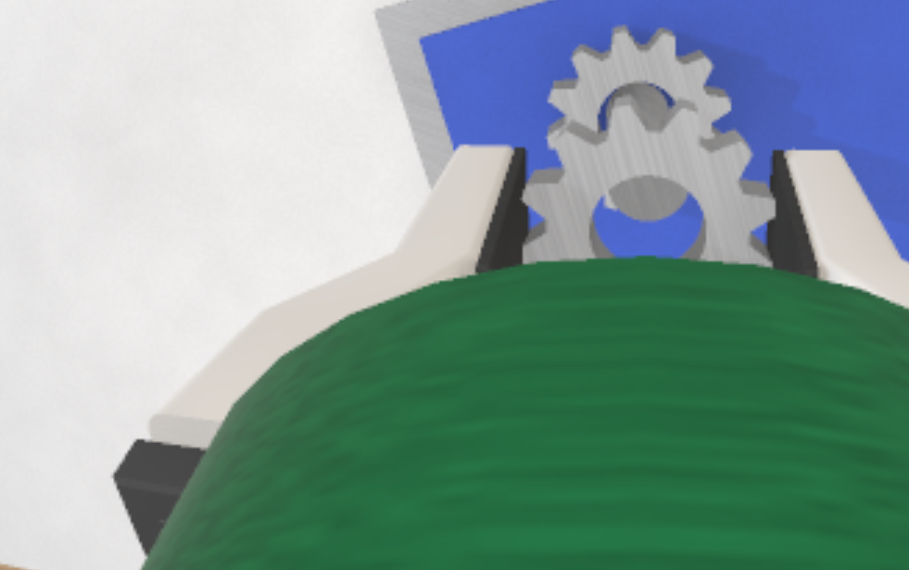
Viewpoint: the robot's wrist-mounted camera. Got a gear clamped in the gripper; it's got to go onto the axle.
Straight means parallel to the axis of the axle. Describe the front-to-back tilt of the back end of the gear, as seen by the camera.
Leaning toward the camera
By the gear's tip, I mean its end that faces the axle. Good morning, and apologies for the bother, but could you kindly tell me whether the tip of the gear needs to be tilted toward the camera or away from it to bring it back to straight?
Toward
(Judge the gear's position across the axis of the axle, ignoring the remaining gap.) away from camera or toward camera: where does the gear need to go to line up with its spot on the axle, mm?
toward camera, 3.8 mm
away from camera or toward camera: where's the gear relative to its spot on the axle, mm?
away from camera, 3.8 mm
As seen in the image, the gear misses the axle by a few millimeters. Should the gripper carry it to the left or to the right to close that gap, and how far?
To the right, 0.8 mm
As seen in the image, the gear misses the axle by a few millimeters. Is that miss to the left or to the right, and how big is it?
To the left, 0.8 mm
